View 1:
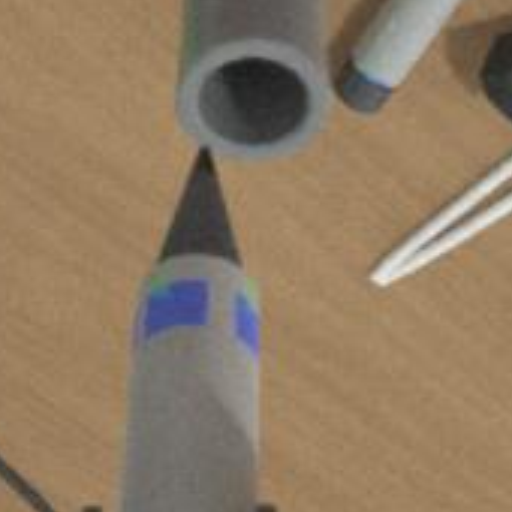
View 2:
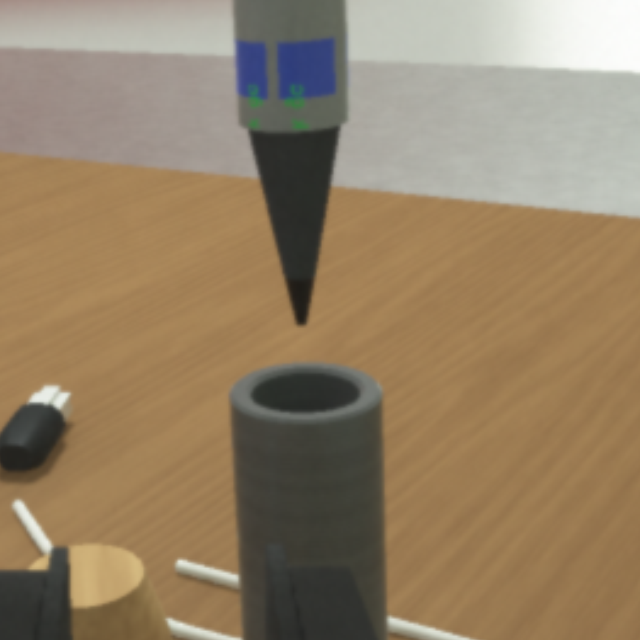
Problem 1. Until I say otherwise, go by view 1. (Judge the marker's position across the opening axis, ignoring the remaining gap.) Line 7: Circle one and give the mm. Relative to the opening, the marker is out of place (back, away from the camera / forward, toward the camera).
Forward, toward the camera, 1.4 mm

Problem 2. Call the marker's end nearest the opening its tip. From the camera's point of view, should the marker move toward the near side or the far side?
Toward the far side.

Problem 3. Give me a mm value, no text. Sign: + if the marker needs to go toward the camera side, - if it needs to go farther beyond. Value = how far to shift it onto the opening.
-1.4

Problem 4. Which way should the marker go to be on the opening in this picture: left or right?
right

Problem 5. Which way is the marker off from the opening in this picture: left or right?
left
